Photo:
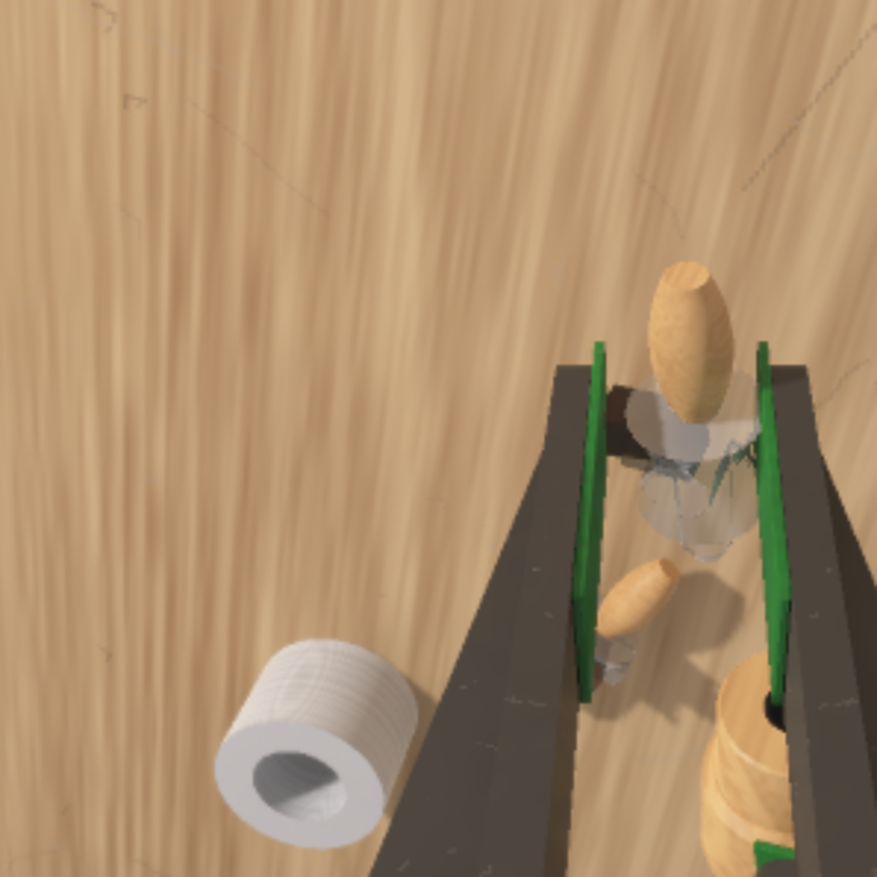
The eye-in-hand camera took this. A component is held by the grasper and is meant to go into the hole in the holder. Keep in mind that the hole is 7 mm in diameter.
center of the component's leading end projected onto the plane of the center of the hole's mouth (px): (707, 619)

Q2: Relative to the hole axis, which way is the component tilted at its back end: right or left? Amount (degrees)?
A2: 3.5 deg left

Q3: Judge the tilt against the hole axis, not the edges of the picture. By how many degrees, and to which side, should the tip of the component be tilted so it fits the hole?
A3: 3.5° to the left
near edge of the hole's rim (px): (794, 734)

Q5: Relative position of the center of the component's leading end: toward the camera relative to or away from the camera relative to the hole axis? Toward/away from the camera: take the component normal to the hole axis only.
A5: away
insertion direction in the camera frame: [0.01, 0.79, 0.61]

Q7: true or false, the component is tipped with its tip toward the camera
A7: false

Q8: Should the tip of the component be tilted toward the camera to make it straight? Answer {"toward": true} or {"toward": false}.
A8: {"toward": true}
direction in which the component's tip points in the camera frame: [0.08, 0.75, 0.66]
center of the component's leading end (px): (708, 552)
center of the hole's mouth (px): (794, 708)
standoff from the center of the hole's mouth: 12 mm
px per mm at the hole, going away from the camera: 7.5
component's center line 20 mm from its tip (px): (698, 428)
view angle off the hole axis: 36.6 deg
